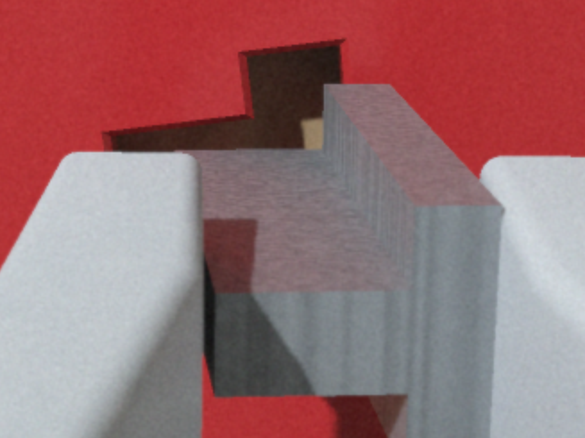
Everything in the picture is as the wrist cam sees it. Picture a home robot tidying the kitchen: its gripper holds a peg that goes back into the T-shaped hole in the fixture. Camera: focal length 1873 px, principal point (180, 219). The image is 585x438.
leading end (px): (280, 189)
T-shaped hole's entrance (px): (235, 176)
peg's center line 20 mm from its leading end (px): (315, 261)
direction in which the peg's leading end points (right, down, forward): [-0.07, -0.26, 0.96]
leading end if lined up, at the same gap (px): (235, 190)
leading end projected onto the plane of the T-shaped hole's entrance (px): (278, 175)
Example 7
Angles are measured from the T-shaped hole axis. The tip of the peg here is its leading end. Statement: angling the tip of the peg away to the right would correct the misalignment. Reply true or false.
true
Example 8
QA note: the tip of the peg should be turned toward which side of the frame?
Right
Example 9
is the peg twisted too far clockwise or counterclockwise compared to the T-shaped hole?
clockwise
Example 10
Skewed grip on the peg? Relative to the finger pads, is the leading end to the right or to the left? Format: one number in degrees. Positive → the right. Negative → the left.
-4.3
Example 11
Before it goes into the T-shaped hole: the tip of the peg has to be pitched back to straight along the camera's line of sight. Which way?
Toward the lens
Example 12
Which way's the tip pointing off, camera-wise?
Away from the camera.
